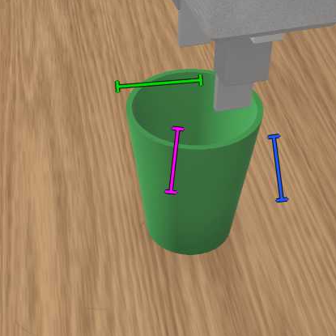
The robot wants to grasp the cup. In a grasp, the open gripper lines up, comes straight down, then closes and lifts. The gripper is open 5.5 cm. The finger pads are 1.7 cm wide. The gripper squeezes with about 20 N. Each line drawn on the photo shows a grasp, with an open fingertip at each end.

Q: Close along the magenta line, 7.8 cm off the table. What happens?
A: It's held firmly, and lifts cleanly.
